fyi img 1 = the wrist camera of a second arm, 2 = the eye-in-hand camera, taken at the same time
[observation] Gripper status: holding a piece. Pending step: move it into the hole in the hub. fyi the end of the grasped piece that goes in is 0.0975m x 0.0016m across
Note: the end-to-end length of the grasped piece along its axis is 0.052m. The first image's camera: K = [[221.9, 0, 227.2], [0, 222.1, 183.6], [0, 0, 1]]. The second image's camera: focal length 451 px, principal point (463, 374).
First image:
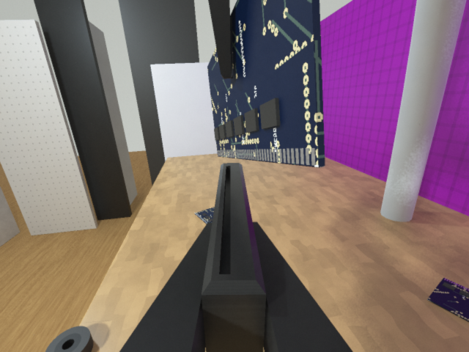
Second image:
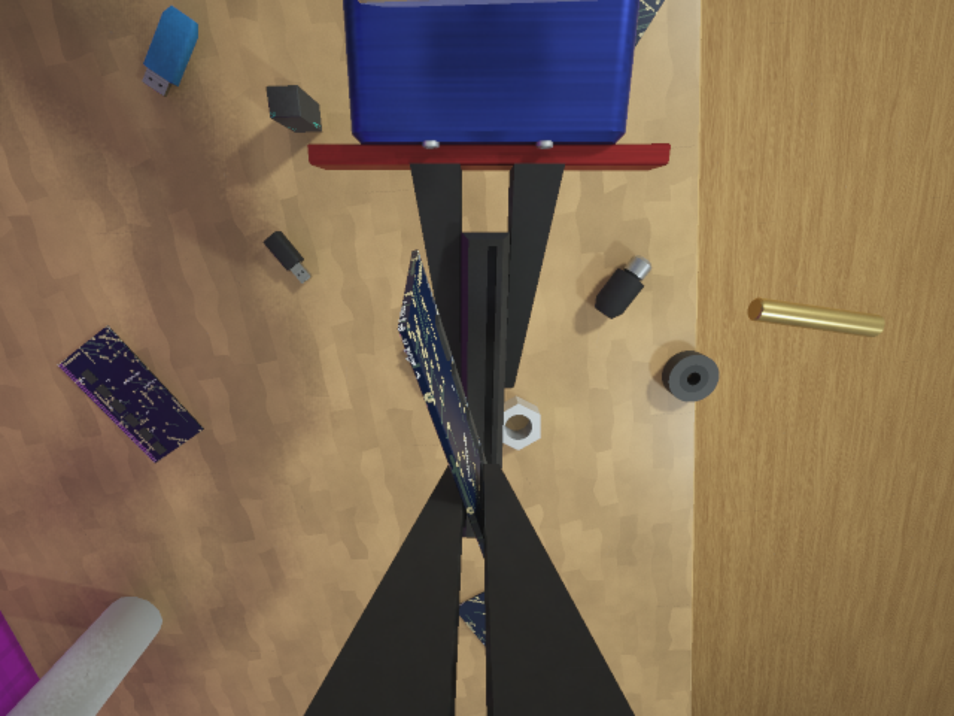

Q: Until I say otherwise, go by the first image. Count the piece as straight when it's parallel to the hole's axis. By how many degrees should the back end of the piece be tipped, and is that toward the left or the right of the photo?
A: 5.3°, toward the right.

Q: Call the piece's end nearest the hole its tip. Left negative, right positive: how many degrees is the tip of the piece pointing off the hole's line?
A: 5.3°

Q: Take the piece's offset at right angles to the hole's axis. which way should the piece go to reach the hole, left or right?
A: left

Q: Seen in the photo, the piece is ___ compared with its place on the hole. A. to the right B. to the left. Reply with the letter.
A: A

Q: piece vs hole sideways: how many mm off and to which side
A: 7.5 mm, right

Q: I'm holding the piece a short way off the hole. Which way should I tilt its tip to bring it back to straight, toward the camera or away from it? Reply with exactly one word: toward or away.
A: away

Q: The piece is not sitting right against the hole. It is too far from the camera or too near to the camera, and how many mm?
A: Too near to the camera, by 3.1 mm.

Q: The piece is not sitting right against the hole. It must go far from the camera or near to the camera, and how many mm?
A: Far from the camera, by 3.1 mm.

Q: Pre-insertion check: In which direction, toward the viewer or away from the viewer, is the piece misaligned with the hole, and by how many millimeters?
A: Toward the viewer, 3.1 mm
